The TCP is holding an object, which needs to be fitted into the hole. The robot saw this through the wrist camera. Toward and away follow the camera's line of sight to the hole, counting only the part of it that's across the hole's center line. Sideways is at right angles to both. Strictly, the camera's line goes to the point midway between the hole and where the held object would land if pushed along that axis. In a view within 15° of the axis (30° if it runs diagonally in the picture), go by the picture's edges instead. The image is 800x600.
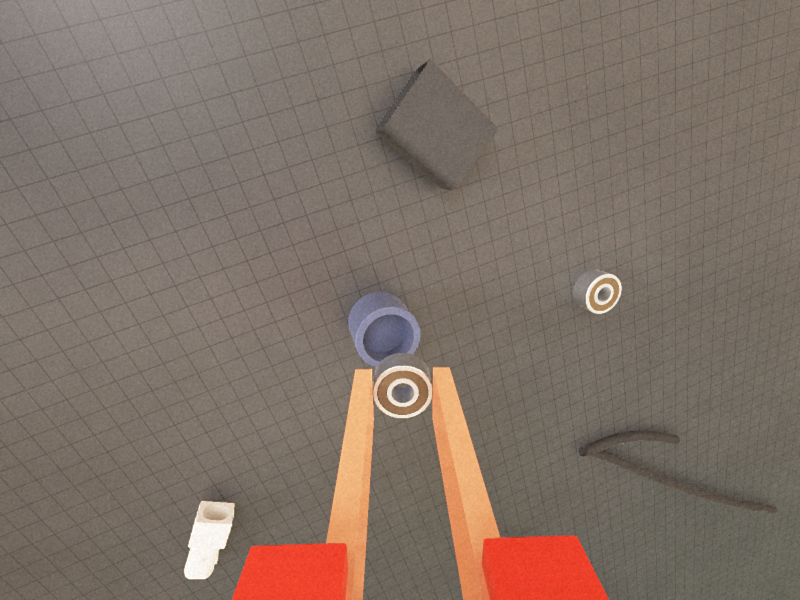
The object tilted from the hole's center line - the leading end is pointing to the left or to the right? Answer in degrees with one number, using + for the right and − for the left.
12
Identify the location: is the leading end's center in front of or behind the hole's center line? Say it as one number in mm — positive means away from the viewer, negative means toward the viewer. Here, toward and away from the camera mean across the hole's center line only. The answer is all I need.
6.9
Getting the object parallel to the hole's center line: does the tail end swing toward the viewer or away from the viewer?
Away
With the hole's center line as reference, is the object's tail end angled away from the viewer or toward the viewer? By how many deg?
7 degrees toward
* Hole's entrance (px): (388, 338)
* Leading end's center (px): (402, 378)
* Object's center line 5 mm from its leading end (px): (402, 385)
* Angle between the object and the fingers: 0 degrees
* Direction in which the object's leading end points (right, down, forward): [-0.03, -0.32, 0.95]
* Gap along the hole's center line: 18.4 mm
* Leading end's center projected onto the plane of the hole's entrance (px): (389, 355)
